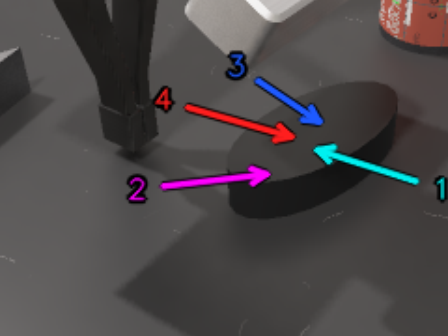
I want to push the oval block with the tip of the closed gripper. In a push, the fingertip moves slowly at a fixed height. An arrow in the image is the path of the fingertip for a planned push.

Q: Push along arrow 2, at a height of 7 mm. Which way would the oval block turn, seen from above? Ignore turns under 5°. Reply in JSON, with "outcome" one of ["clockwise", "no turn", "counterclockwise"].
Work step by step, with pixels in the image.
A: The push goes from (163, 186) to (266, 174).
In the image, it goes mostly right.
The center of mass is at (316, 145).
The push's line passes below the center of mass.
Pushing right, below the center of mass, turns it counterclockwise.
Answer: {"outcome": "counterclockwise"}
